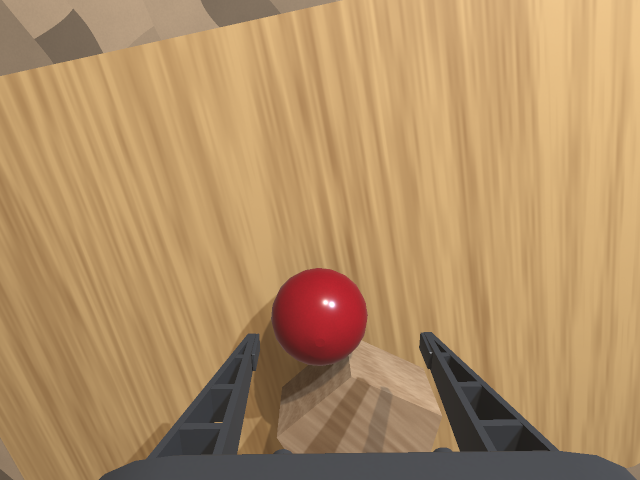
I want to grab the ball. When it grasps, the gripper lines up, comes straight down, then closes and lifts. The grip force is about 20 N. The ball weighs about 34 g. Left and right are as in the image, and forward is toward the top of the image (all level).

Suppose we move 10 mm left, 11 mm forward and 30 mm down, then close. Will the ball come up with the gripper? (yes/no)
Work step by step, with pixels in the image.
Open fingertips: [244, 284] and [383, 283]
Their height above the table: 31 mm
Way in: clear.
The fingers overlap it by 9 mm from their tips.
They only catch its edge, so the first finger pushes it aside.
Answer: no

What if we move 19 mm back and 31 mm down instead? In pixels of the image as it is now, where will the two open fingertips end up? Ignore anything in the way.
[269, 338] and [401, 337]

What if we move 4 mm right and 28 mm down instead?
[275, 308] and [414, 307]

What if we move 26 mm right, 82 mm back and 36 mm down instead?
[321, 432] and [438, 430]

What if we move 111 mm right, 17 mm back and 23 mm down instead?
[501, 344] and [637, 343]

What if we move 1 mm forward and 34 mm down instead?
[268, 300] and [403, 299]

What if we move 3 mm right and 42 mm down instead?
[275, 294] and [405, 293]

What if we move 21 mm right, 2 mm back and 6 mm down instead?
[311, 336] and [465, 335]

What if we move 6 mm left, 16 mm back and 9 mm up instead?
[243, 389] and [406, 387]
